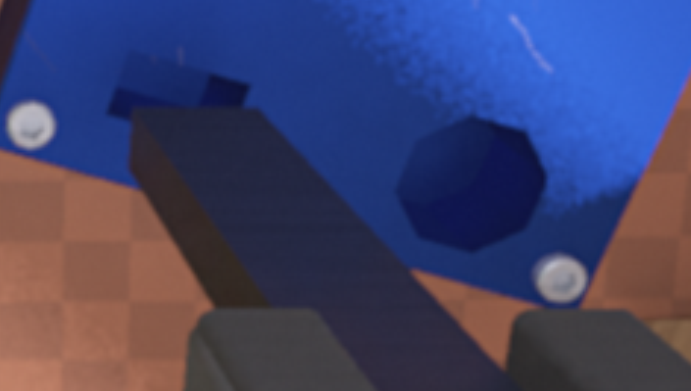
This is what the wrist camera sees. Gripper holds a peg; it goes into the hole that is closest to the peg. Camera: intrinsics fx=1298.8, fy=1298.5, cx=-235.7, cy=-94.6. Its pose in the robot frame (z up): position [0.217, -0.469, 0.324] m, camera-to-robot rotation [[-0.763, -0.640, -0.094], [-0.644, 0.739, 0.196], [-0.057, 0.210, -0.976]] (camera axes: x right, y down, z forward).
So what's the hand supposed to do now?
Swing the peg's rear end 3° to the left, pivoting on its tip. Roll it 16° clockwise, as seen from its rear end. Move the peg 1.8 mm toward the top of the picture. Then push it straight in.
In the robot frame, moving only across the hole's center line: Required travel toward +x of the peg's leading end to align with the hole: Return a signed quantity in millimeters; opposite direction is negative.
0.8
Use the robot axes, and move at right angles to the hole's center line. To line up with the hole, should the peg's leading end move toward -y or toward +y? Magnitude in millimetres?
1.7 mm -y
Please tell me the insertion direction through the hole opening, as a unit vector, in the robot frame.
[0.00, 0.00, -1.00]
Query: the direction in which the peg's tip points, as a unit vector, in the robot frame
[0.06, 0.01, -1.00]
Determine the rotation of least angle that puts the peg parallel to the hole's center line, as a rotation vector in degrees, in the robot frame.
[-1, 4, 0]
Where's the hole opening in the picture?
(178, 99)
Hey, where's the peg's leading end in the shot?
(191, 137)
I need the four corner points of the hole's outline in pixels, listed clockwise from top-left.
(129, 49), (251, 84), (226, 149), (105, 114)
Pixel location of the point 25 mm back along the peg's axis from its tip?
(261, 228)
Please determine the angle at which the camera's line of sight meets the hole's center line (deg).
25
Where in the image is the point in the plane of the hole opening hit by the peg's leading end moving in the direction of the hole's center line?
(173, 111)
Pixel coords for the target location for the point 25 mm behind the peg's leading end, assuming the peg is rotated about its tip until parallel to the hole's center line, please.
(249, 221)
